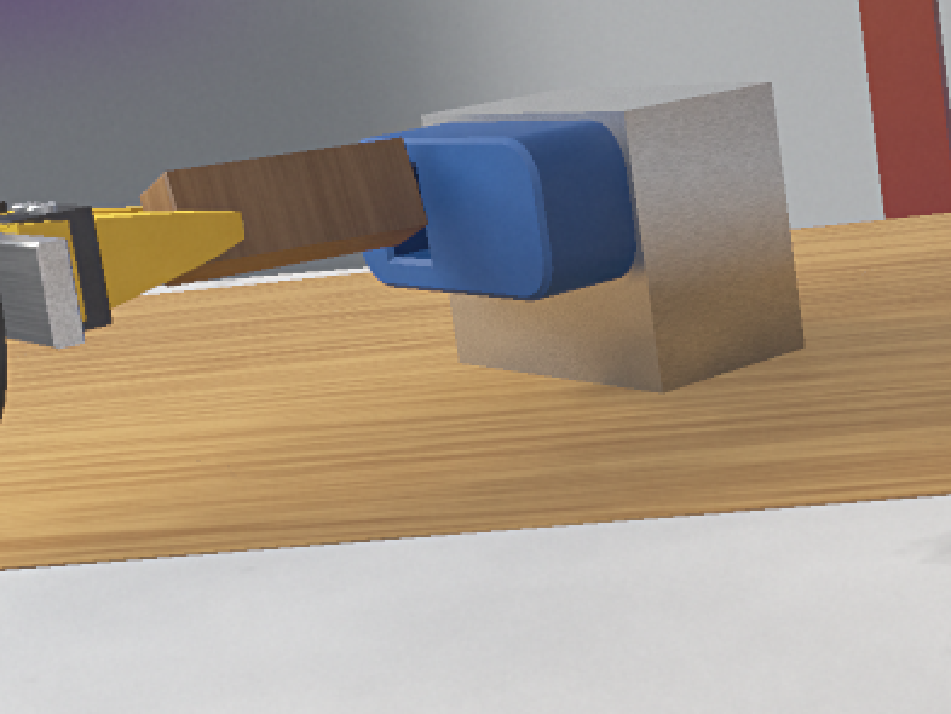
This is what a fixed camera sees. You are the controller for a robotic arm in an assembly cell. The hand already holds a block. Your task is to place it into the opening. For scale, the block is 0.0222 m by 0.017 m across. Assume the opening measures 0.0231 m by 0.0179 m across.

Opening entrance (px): (401, 213)
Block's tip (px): (402, 191)
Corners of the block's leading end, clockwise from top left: (376, 161), (403, 140), (428, 221), (400, 241)
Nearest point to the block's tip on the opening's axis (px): (385, 217)
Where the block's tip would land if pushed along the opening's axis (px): (418, 187)
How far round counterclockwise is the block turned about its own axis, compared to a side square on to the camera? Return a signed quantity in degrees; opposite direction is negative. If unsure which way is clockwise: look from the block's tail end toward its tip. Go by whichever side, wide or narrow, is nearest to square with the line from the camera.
14
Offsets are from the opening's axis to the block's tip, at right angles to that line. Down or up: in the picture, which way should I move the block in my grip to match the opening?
down
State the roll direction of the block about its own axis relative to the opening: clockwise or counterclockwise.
Counterclockwise
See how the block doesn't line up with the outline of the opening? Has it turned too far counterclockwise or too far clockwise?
counterclockwise
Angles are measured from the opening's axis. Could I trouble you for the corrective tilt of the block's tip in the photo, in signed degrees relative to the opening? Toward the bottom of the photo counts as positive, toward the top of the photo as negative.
-2°
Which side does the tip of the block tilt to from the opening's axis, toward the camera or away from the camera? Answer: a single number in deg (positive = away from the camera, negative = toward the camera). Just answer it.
-1
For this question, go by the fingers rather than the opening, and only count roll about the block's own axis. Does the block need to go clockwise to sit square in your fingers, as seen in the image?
Yes
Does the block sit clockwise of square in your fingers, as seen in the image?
No
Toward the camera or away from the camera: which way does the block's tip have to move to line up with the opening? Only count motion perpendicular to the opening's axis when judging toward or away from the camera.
Away
